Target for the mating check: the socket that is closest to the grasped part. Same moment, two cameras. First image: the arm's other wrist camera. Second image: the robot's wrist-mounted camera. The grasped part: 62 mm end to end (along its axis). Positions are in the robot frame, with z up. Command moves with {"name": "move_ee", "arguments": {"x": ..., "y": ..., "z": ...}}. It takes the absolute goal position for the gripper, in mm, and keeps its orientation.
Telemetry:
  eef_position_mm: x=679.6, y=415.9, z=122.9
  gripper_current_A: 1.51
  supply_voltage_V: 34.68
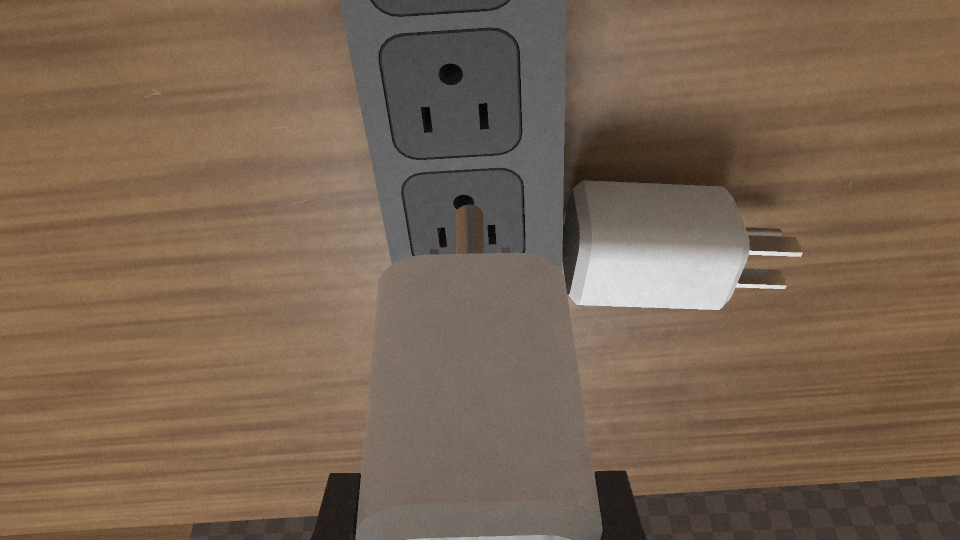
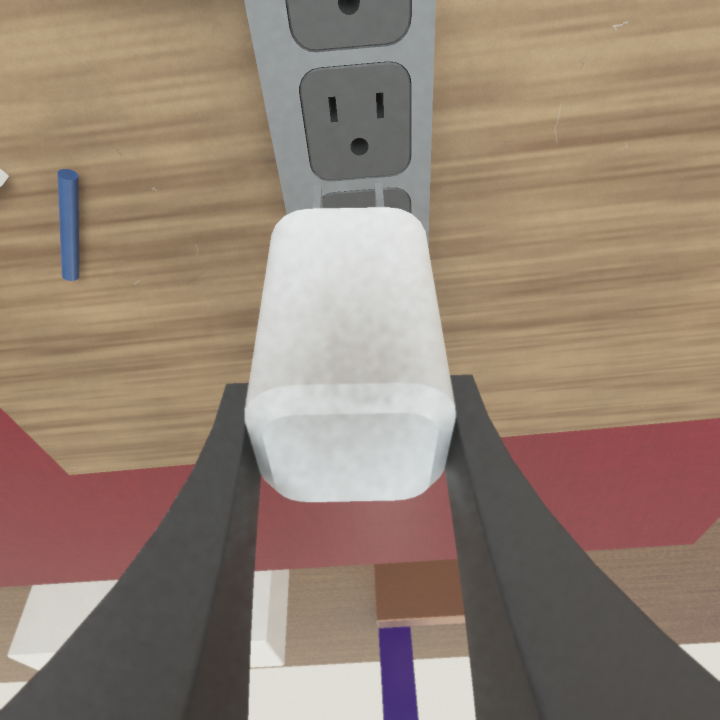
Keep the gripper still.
{"name": "move_ee", "arguments": {"x": 679.6, "y": 415.9, "z": 122.9}}
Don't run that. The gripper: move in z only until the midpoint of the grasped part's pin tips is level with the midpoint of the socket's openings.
{"name": "move_ee", "arguments": {"x": 679.6, "y": 415.9, "z": 78.2}}
